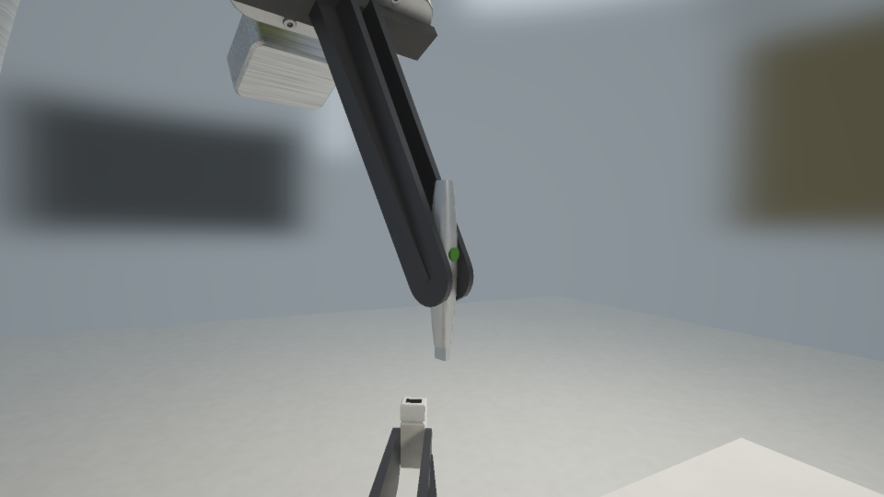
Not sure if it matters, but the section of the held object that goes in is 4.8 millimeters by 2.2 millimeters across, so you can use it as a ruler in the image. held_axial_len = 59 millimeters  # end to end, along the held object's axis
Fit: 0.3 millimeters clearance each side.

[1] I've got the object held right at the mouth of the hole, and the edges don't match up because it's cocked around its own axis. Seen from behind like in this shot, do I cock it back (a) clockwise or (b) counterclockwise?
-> b
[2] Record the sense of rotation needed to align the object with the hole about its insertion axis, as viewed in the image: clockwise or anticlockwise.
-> anticlockwise
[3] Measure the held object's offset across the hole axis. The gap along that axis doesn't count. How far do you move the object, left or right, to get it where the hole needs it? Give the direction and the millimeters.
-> 9.5 mm left
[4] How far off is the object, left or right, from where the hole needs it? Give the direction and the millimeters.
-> 9.5 mm right
